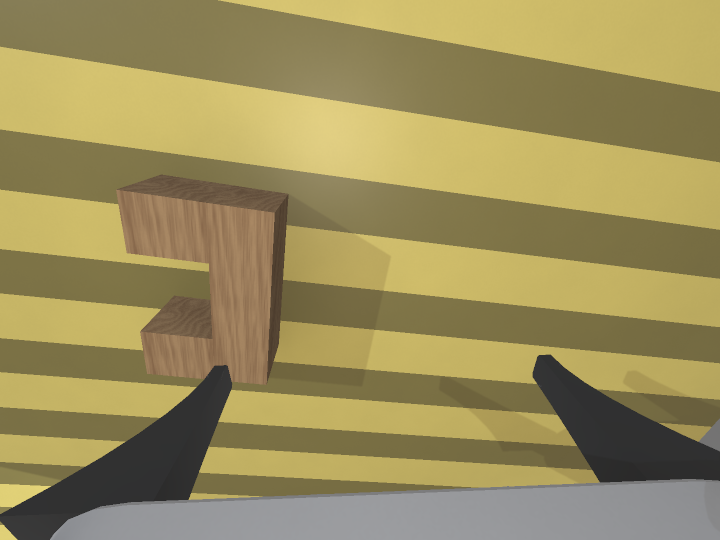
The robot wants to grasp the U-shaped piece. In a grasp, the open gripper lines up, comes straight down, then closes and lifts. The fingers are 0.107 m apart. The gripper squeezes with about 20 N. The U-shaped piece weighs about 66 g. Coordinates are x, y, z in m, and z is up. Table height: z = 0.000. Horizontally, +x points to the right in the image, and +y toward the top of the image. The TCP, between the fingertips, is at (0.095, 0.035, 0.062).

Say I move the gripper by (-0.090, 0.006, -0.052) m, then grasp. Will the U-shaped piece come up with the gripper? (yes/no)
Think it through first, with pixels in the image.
Open fingertips: (72, 289) and (298, 283)
Their height above the table: 0.010 m
Way in: clear.
The fingers overlap it by 0.021 m from their tips.
Width at the pads: 0.025 m
Once gripped, the pads press on it head-on.
Weight: about 66 g
Center of mass: (225, 286), 0.011 m horizontally from the middle of where it's gripped
The pads can hold that.
Answer: yes
